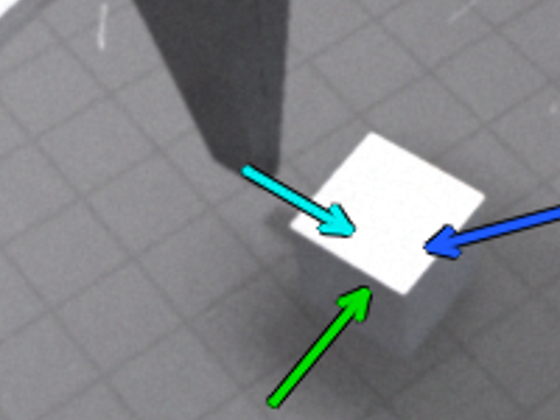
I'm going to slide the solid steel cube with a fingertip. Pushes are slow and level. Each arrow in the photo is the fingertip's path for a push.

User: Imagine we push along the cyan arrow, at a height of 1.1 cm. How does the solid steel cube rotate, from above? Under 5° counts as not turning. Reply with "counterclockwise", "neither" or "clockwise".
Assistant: neither
